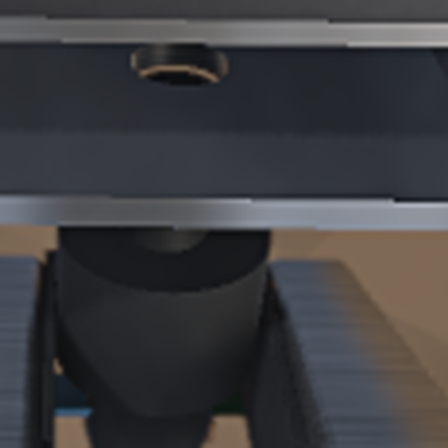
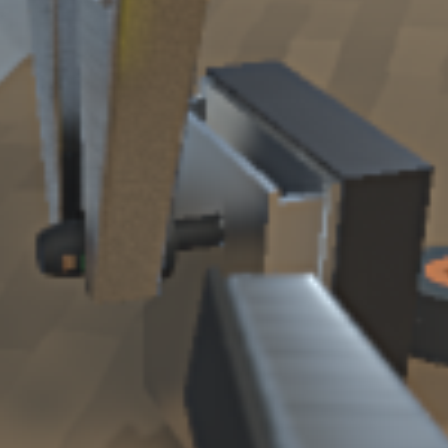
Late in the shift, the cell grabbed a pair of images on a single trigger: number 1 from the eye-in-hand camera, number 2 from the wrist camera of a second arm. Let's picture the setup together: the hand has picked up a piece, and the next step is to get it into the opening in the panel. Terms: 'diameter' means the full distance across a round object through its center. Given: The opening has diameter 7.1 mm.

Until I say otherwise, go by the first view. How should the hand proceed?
It's lined up and straight, so push it straight in.
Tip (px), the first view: x=176, y=89
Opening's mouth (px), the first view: x=177, y=88
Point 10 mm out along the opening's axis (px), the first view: x=166, y=203
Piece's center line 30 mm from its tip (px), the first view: x=148, y=392
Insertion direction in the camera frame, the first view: [0.01, -0.77, -0.64]
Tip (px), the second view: x=218, y=230
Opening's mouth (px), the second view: x=218, y=229
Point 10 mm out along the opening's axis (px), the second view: x=172, y=235
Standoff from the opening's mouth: 0.2 mm
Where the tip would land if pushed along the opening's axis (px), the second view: x=218, y=230
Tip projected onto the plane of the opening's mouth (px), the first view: x=177, y=88
